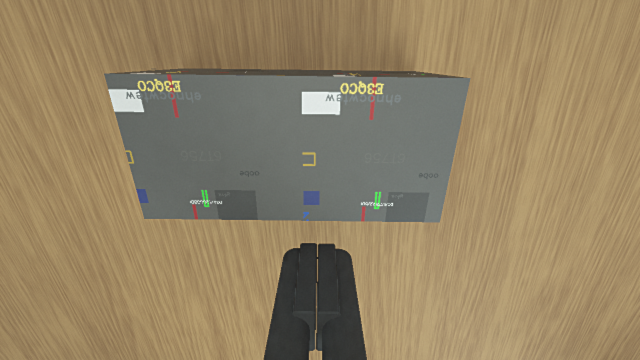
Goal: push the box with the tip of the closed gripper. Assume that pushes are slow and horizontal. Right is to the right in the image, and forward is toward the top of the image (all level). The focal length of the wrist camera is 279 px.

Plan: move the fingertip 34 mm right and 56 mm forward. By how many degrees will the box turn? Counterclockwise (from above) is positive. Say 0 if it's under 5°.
31

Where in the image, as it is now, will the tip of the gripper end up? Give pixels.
(412, 133)

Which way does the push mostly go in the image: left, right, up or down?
up

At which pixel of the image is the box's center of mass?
(296, 135)
